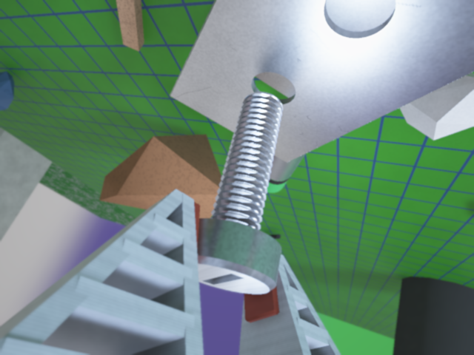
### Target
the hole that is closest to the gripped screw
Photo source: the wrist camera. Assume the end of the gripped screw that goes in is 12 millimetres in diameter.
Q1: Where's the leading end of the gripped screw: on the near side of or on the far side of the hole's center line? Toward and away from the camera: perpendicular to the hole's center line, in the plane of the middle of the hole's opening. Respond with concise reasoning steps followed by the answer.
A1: Tip at (262, 106), hole at (273, 89)
Gap along the axis ≈ 5.8 mm
Pushed straight in, it lands at (268, 90)
Its miss has a component of 3.1 px to the far side
Scale that way ≈ 2.24 px/mm
Offset = 3.1 / 2.24 = 1.4 mm
So: far side
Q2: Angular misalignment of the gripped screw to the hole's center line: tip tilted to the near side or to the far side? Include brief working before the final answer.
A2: If it were straight, the gripped screw would be seen about 54° from end-on
It's seen about 47° from end-on
Its back end leans 54 - 47 = 7° to the near side, so its tip points to the far side
So: far side
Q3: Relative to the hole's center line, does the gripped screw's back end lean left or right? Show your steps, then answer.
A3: Tip at (262, 106)
50 mm back along its center line: (221, 278)
If it were straight, that would be at (197, 274)
The difference has a component of 23.1 px right
At about 4.52 px/mm, that's 23.1 / 4.52 = 5.1 mm
Its back end leans asin(5.1 / 50) = 6° that way, so its tip points left
So: right
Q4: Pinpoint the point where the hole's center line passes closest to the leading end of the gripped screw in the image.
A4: (267, 104)
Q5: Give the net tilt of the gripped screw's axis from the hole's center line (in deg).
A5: 10 degrees
